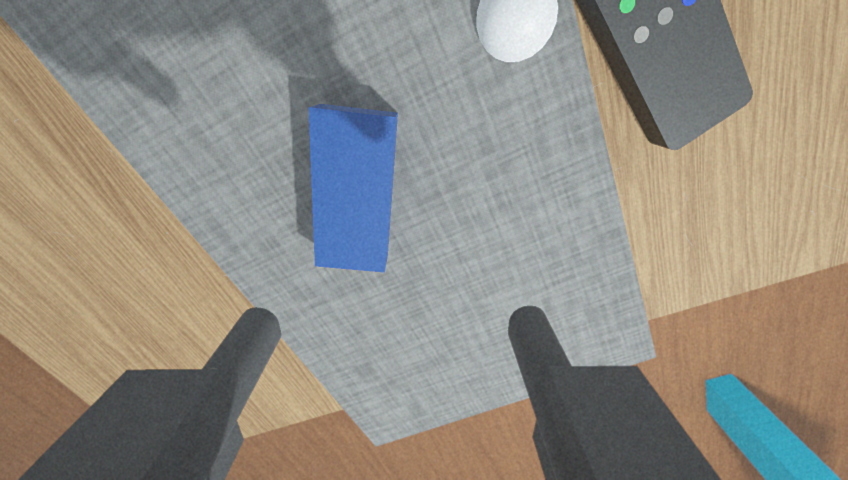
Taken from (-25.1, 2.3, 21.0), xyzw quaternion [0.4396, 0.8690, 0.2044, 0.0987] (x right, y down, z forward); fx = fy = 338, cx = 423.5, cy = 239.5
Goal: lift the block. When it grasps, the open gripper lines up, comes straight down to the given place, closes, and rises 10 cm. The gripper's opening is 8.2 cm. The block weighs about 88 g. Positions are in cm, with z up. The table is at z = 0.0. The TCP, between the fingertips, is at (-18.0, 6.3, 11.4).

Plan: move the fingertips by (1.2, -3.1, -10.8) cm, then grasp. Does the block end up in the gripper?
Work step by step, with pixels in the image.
Open fingertips: (290, 201) and (420, 201)
Their height above the table: 0.6 cm
Way in: clear.
The fingers overlap it by 1.7 cm from their tips.
Width at the pads: 4.4 cm
Once gripped, the pads press on it about 5° from head-on.
Weight: about 88 g
Center of mass: (354, 193), 0.7 cm horizontally from the middle of where it's gripped
The pads can hold that.
Answer: Yes.

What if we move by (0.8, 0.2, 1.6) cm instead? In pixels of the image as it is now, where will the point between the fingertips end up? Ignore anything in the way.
(382, 377)

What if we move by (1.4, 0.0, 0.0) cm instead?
(373, 349)

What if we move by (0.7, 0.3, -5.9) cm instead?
(399, 262)
